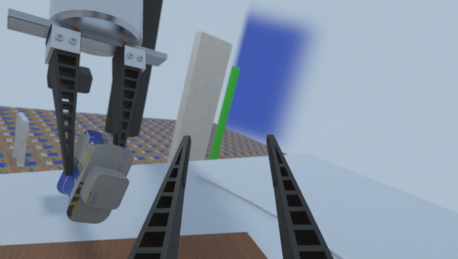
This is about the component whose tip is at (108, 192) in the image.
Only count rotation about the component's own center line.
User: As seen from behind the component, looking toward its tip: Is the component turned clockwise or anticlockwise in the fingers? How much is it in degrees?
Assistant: 16 degrees anticlockwise
